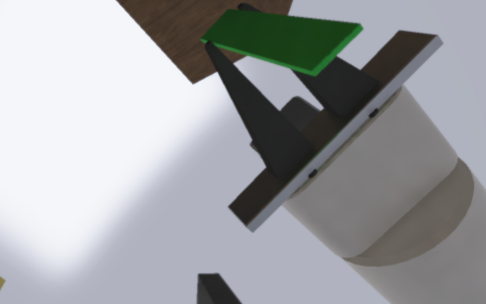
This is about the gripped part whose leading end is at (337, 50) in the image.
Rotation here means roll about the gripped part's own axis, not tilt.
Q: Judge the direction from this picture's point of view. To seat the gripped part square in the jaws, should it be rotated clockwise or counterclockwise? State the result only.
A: Counterclockwise
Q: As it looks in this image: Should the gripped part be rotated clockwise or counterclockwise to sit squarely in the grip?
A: Counterclockwise
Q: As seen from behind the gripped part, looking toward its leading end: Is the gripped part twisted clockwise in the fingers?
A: No
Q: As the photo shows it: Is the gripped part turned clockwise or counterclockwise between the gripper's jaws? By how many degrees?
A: Clockwise, 3°
